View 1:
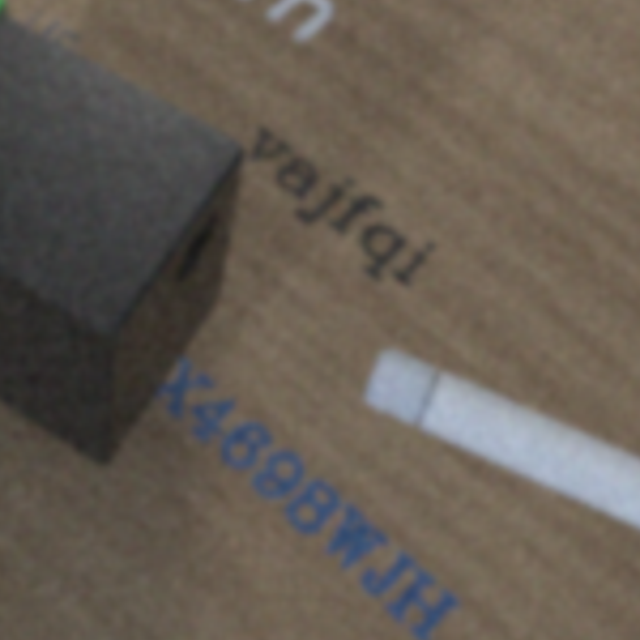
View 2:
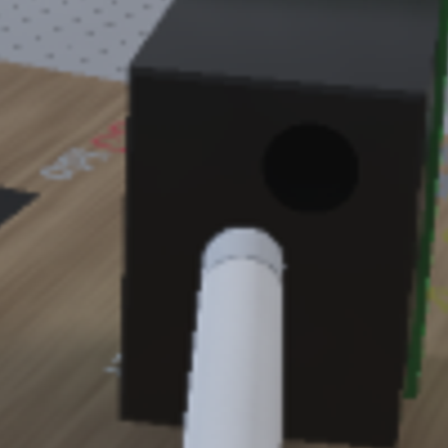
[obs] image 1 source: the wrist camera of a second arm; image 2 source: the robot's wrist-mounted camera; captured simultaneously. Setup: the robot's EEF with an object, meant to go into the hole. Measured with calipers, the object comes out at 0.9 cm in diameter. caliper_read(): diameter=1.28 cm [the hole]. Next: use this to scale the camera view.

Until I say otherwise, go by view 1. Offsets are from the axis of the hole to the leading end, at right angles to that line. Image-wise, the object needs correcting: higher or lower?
Higher
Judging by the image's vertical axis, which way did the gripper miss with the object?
Down
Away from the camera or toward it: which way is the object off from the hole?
toward
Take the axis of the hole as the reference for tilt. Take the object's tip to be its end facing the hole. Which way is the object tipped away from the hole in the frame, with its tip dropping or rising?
dropping
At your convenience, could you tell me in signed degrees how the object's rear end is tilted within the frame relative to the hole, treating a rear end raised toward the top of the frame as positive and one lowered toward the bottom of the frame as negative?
+6°
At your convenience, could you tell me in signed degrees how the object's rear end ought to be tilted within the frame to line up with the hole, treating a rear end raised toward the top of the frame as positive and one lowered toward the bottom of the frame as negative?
-6°
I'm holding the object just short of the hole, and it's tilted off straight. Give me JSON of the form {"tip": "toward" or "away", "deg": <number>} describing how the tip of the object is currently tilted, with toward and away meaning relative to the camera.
{"tip": "toward", "deg": 3}
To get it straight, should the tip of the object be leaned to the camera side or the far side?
Lean it 3° to the far side.
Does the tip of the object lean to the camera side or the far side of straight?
It leans to the camera side, by 3°.
